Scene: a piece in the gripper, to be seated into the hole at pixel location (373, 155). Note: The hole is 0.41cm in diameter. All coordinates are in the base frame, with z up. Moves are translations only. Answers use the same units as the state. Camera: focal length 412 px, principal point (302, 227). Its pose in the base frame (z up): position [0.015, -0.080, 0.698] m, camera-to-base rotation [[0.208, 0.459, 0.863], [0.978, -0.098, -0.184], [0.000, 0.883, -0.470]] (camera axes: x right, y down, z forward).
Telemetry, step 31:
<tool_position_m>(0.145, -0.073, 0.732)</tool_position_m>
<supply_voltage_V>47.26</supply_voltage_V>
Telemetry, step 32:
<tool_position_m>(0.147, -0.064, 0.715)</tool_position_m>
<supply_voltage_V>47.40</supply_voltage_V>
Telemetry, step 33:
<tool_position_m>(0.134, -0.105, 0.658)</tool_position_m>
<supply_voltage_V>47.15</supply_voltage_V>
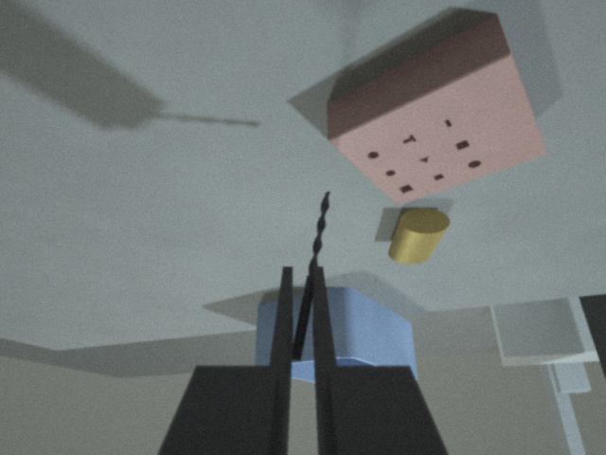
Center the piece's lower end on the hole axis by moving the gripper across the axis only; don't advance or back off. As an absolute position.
(0.132, -0.088, 0.658)
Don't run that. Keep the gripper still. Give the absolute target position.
(0.134, -0.105, 0.658)
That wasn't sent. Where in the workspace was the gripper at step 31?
(0.145, -0.073, 0.732)
